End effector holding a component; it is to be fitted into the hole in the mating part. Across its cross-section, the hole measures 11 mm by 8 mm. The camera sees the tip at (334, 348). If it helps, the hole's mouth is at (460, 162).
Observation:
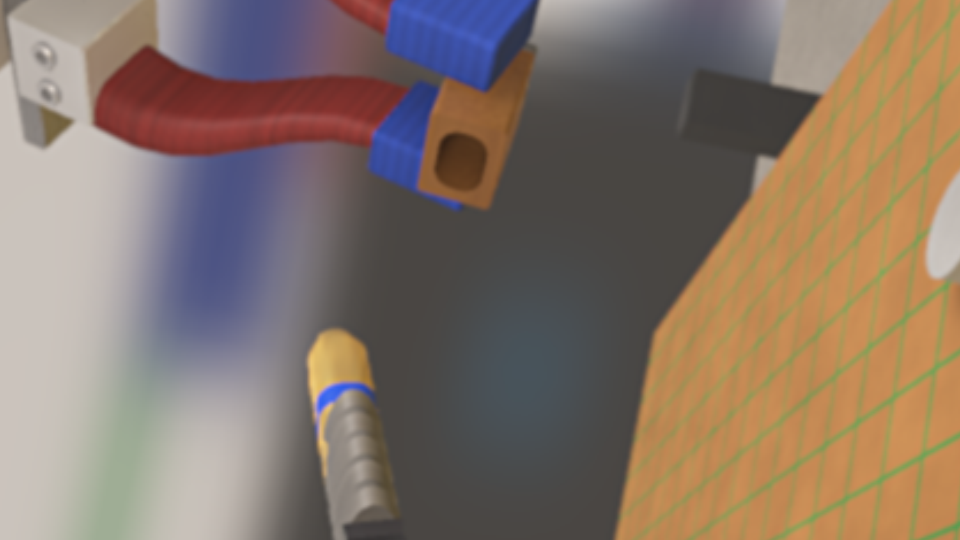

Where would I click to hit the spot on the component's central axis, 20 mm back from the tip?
(353, 453)
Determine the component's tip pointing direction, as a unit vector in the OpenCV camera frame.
[-0.12, -0.76, 0.64]
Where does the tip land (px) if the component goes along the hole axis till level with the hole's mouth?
(428, 118)
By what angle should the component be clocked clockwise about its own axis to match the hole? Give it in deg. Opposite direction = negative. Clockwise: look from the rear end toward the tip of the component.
7
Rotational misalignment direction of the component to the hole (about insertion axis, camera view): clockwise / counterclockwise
counterclockwise
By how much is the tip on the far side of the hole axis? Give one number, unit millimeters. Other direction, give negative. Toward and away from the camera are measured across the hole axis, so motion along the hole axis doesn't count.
-5.4
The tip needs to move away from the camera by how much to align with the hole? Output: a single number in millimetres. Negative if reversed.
5.4
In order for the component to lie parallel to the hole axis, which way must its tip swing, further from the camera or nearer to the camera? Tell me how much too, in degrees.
Nearer, 13 deg
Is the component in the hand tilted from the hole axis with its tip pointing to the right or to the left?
Left
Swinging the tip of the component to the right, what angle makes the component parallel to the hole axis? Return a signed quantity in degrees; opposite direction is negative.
21
